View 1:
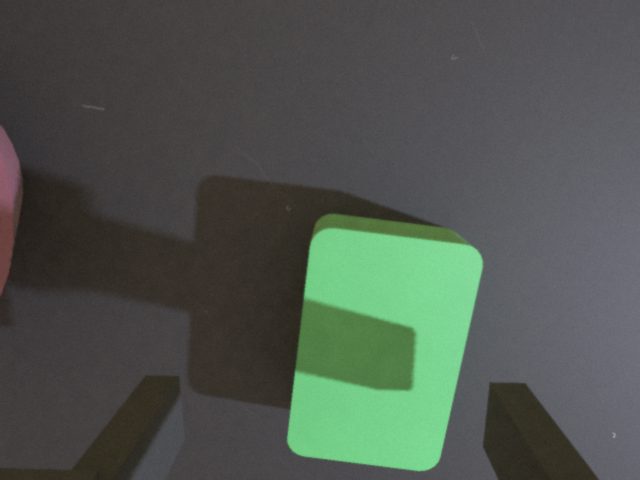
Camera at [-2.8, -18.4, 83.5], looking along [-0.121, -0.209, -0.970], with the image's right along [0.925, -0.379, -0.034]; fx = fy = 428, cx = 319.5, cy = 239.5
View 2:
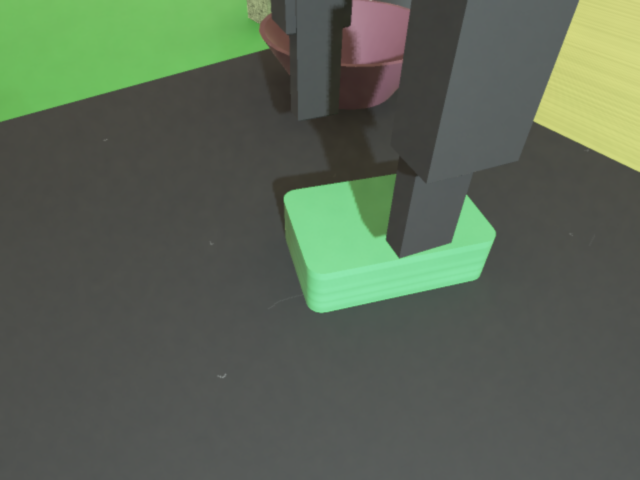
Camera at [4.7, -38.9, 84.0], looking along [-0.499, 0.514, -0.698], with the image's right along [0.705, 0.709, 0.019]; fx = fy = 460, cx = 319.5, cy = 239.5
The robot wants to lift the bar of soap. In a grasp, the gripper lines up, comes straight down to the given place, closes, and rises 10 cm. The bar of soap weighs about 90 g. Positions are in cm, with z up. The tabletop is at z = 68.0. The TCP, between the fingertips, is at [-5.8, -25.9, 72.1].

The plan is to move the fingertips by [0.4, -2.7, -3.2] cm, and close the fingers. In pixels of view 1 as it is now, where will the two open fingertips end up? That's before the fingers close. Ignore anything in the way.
[251, 409] and [487, 414]

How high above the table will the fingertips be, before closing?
0.9 cm

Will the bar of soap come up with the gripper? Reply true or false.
true
